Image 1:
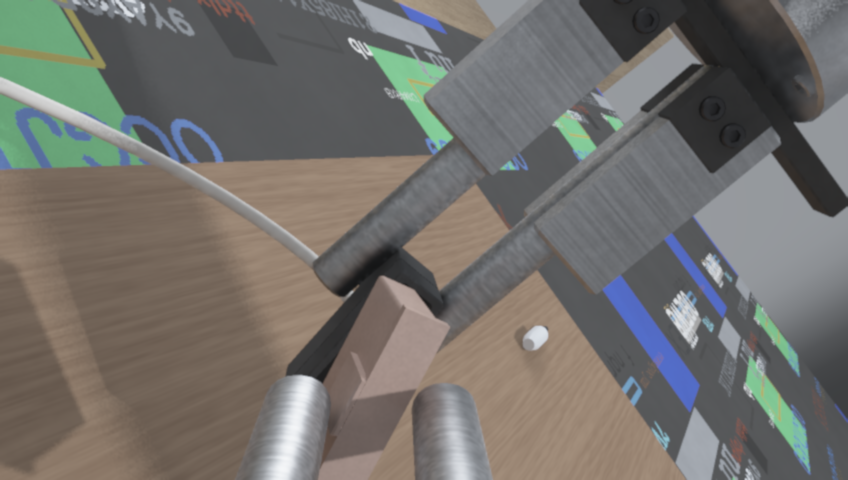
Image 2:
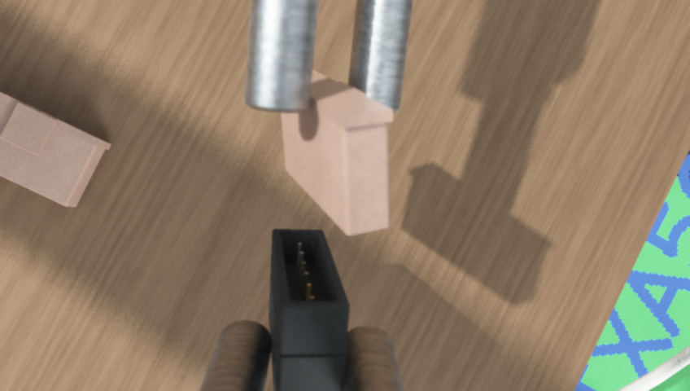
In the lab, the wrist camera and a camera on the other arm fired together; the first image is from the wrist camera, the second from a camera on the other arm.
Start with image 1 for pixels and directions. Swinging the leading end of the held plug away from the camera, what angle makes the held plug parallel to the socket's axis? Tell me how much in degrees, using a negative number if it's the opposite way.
0
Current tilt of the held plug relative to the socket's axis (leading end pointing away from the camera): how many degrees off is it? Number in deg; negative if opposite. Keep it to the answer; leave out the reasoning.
0
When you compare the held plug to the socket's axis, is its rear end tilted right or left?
right
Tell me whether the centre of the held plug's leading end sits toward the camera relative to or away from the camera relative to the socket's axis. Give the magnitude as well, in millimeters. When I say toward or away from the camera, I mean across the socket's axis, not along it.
5 mm toward
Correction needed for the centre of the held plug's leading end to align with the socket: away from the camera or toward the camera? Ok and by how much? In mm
5 mm away
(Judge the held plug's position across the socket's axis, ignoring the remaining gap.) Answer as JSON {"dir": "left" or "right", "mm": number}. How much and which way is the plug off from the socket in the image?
{"dir": "left", "mm": 1}
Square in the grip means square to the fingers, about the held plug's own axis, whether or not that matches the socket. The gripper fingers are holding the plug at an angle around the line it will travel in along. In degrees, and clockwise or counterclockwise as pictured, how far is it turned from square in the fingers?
24 degrees, clockwise
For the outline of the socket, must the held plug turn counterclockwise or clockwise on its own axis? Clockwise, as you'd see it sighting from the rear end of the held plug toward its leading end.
clockwise
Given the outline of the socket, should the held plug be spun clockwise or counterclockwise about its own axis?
clockwise
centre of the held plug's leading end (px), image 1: [353, 366]
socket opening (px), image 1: [360, 358]
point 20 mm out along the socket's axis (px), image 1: [360, 398]
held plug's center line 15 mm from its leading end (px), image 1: [367, 399]
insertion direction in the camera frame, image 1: [-0.09, -0.25, 0.96]
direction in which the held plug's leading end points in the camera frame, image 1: [-0.25, -0.25, 0.93]
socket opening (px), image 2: [305, 261]
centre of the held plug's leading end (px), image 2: [331, 195]
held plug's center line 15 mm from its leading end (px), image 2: [327, 125]
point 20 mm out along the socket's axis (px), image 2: [310, 171]
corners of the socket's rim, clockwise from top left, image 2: [279, 230], [316, 231], [339, 301], [290, 301]
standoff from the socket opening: 16 mm
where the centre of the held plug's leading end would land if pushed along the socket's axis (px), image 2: [326, 266]
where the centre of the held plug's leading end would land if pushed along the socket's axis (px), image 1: [354, 337]
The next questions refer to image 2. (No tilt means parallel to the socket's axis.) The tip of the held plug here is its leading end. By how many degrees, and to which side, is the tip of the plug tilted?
7° to the right
